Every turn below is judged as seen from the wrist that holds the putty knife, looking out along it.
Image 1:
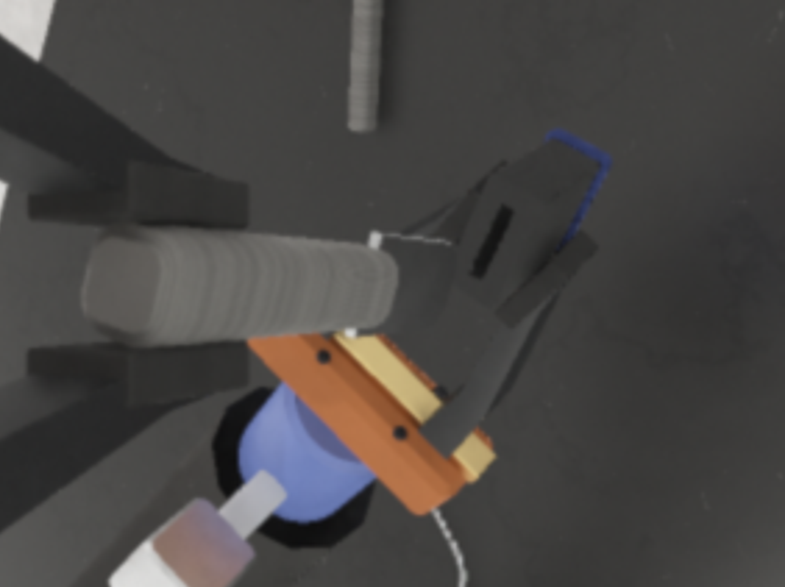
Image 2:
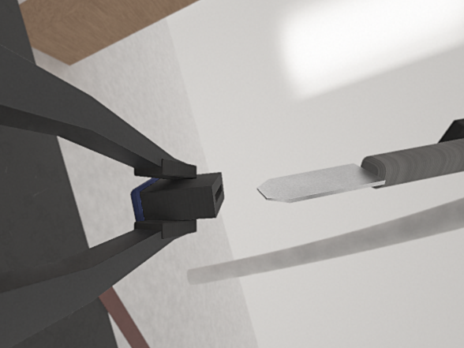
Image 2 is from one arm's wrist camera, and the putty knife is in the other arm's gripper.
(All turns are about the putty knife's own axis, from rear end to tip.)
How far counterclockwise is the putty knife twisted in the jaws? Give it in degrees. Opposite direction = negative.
-16

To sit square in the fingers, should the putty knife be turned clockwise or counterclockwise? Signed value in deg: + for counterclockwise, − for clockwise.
16

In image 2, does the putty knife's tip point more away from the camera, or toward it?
Toward
